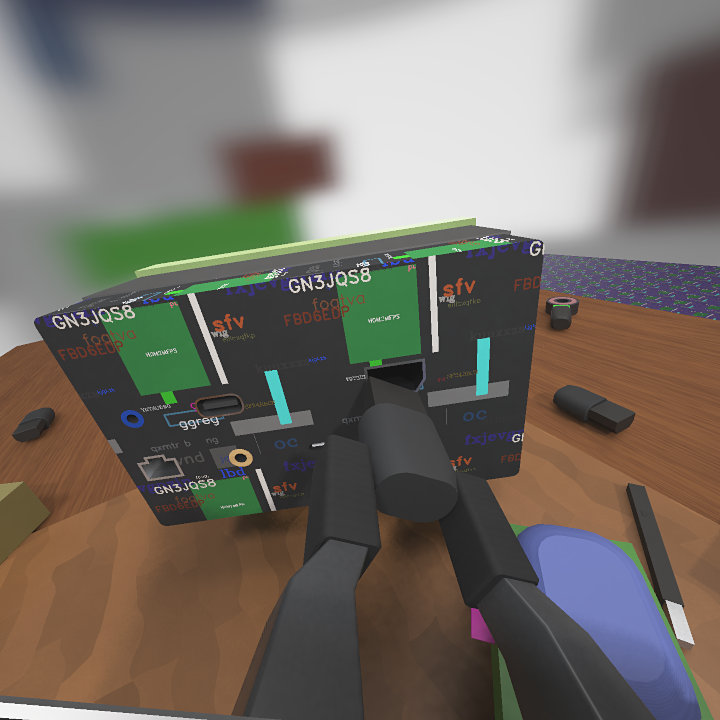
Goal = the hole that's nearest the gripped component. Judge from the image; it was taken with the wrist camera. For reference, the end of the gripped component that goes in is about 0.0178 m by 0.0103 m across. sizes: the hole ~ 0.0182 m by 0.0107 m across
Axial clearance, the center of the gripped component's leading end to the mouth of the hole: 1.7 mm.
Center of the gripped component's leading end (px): (387,396)
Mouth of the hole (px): (395,379)
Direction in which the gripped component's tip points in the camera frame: [-0.07, -0.43, 0.90]
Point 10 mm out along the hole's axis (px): (401,395)
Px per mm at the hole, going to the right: 3.0
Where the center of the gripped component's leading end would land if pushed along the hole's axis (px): (386,393)
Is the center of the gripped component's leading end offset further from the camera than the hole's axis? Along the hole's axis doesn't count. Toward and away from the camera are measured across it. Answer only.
Yes
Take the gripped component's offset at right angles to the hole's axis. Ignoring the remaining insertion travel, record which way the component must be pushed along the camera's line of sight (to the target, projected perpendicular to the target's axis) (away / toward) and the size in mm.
Toward, 4.4 mm
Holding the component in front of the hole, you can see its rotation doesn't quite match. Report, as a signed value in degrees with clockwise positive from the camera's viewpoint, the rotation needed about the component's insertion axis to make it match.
-31 degrees
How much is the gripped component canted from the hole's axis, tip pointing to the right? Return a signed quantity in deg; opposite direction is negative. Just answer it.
-1
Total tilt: 1 degree
